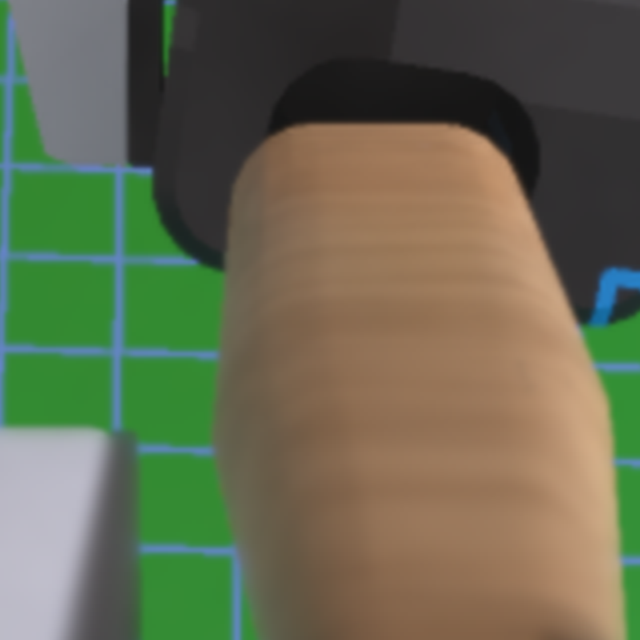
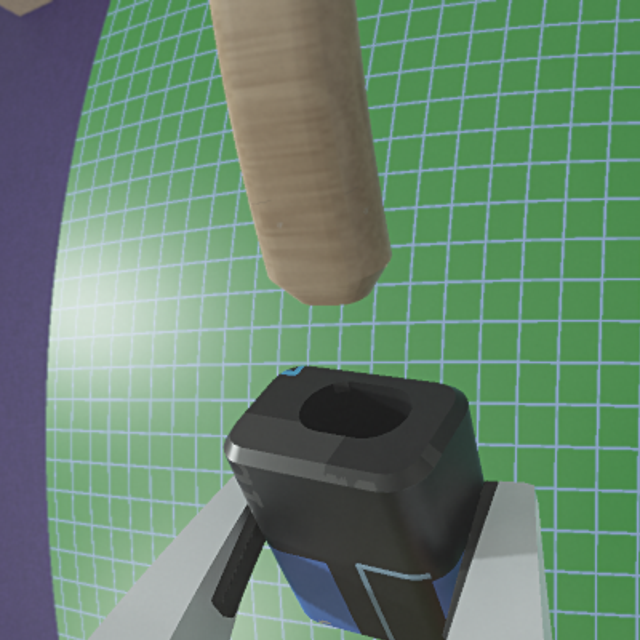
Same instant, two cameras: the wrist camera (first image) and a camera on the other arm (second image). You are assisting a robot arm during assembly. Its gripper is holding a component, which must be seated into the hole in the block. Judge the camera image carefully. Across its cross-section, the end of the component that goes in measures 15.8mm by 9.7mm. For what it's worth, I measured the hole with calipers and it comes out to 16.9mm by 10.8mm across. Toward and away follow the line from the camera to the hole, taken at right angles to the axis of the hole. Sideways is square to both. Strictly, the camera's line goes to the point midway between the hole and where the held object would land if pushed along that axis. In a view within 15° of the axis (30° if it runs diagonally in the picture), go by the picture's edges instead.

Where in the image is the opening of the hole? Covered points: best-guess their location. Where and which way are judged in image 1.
(402, 154)
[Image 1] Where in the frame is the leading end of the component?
(374, 200)
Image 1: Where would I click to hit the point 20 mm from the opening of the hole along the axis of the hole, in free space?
(416, 216)
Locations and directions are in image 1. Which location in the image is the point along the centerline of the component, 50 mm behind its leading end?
(410, 430)
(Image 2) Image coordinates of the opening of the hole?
(354, 408)
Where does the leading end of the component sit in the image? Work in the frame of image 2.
(336, 292)
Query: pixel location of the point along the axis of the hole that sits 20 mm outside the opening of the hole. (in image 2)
(318, 277)
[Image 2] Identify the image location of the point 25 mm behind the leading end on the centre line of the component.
(294, 89)
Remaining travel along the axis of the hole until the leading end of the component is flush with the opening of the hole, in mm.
18.2 mm
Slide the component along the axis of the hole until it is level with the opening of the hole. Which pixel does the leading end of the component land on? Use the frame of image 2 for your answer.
(368, 411)
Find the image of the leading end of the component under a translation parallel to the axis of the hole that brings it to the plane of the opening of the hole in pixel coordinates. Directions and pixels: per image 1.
(365, 145)
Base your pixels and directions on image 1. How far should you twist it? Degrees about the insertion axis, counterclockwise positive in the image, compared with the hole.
-9
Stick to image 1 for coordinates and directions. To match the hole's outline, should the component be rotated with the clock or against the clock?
with
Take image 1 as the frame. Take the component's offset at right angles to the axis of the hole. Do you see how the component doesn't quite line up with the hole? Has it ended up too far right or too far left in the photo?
It's ended up too far left.
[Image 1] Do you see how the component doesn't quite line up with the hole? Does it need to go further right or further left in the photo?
It needs to go further right.
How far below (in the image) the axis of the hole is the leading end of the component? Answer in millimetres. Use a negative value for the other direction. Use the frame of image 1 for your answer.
-0.6
